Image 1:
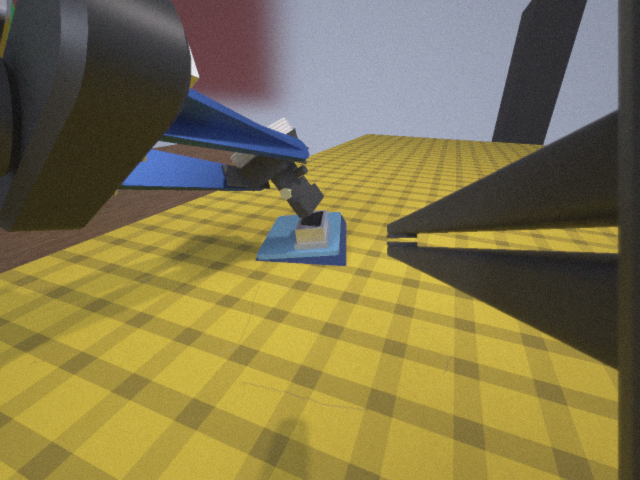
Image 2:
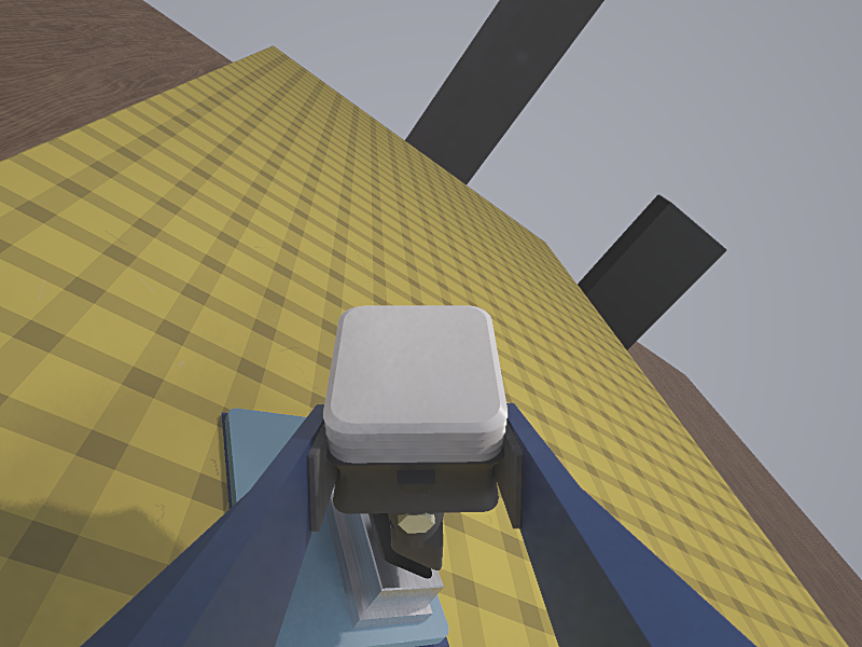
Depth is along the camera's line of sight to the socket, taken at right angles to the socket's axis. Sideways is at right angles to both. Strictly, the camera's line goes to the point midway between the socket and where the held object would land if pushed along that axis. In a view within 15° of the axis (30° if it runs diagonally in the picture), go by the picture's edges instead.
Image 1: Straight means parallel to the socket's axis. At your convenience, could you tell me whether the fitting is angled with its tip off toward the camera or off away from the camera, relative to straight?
Toward

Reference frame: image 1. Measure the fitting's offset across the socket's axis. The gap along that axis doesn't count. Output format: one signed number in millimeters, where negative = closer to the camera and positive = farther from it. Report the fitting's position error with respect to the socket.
-5

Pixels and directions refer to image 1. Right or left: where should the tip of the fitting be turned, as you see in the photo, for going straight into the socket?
left
